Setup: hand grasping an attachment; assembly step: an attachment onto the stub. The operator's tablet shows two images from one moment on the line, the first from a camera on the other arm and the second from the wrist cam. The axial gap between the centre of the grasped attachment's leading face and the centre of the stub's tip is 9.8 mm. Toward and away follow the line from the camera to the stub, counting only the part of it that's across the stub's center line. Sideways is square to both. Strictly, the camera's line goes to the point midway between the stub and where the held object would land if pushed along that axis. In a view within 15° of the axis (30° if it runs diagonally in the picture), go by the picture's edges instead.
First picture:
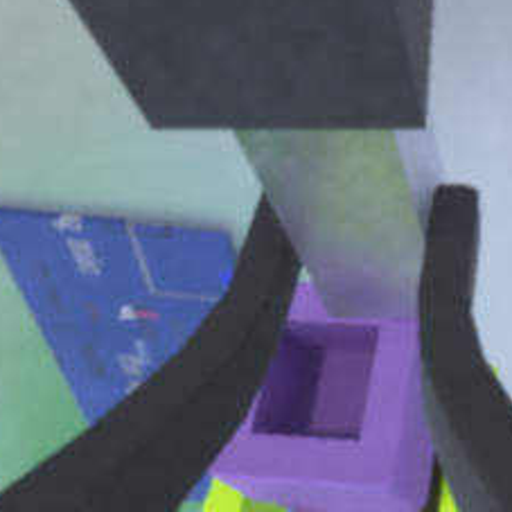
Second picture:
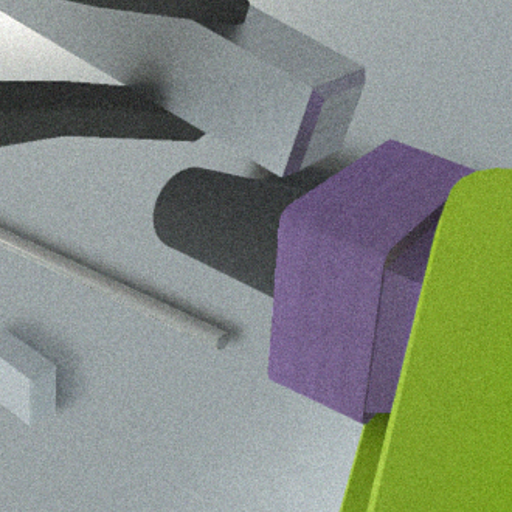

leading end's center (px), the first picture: (316, 378)
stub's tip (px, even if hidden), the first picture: (394, 265)
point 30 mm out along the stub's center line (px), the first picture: (419, 338)
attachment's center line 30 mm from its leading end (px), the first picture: (393, 444)
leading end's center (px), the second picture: (332, 253)
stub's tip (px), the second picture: (333, 125)
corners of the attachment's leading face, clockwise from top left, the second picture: (278, 209), (393, 134), (373, 286), (264, 385)
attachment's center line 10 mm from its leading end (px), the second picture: (405, 283)
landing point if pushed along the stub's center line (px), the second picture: (265, 212)
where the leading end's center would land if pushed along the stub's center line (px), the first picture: (302, 355)
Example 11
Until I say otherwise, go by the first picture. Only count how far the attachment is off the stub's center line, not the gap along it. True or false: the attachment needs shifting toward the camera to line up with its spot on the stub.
False
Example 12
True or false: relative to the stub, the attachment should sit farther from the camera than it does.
True
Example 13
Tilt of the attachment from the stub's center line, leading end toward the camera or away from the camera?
away
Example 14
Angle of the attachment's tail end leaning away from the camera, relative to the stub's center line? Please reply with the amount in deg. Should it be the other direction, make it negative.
-7.7
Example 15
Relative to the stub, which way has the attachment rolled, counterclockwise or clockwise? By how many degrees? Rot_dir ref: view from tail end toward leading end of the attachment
counterclockwise, 5.9 degrees
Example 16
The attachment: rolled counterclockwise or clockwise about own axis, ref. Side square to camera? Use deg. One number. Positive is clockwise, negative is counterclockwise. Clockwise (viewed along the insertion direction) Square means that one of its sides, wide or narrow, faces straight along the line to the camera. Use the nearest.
32.5
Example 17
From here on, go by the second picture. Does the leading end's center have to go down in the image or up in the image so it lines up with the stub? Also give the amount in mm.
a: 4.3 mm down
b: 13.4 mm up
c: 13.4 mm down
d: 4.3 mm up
b
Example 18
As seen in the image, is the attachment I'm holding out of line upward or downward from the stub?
downward
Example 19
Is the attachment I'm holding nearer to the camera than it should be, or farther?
It's nearer than it should be.
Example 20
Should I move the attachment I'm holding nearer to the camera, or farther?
I should move it farther.
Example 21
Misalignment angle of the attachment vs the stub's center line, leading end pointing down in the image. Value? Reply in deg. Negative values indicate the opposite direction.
7.9
